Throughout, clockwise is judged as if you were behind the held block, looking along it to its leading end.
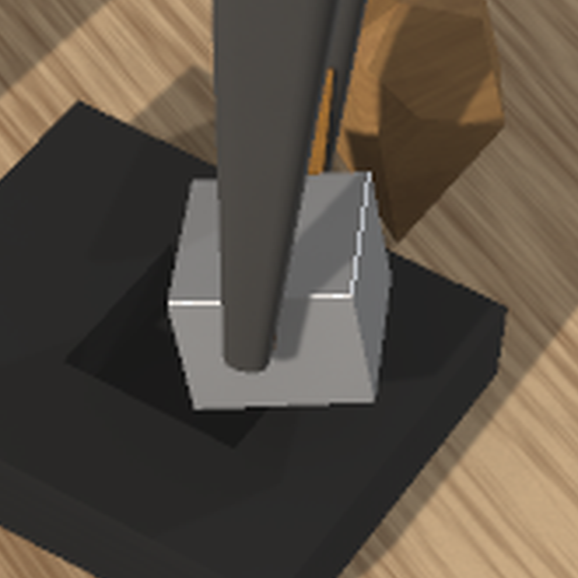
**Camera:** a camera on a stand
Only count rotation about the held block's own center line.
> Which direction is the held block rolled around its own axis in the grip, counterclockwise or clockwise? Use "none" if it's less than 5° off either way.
counterclockwise

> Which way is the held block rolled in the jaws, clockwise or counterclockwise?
counterclockwise
